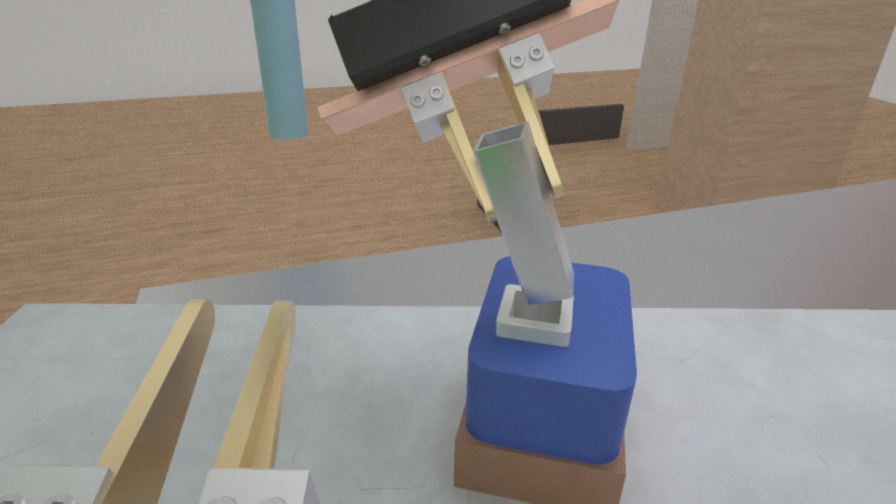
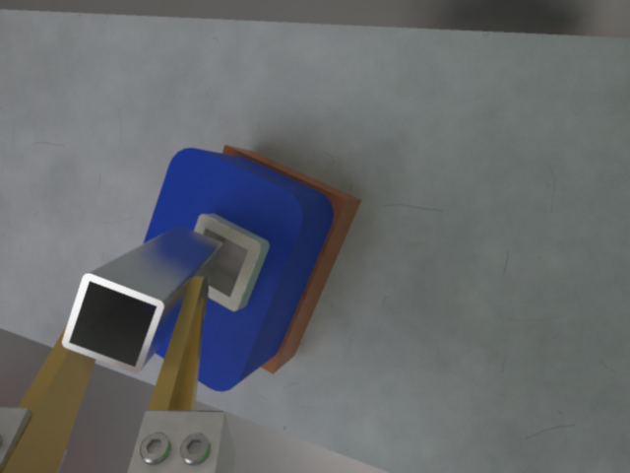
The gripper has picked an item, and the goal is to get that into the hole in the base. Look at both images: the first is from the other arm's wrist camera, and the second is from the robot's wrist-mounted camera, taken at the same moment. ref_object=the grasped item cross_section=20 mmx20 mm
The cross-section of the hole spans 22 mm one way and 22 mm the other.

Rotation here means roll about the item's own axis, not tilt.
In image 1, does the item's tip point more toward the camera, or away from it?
Away
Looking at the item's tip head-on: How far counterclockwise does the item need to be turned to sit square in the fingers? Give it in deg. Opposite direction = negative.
-21
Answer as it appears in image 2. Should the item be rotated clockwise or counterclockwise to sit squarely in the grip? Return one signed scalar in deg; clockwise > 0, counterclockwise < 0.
-21
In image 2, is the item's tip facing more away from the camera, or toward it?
Away
